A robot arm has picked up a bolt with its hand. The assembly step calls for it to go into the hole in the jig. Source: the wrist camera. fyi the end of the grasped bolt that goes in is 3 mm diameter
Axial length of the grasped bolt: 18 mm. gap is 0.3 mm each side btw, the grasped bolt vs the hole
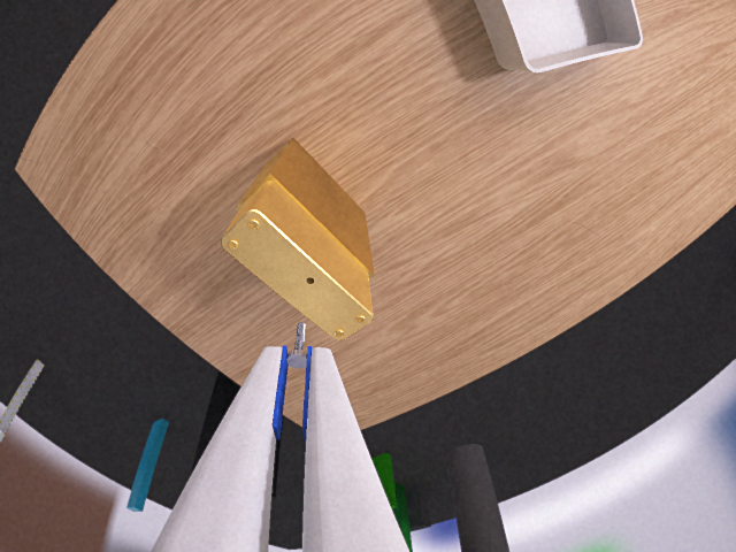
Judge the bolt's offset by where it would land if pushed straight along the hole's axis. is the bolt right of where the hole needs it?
no
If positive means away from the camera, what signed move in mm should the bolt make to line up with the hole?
+1 mm
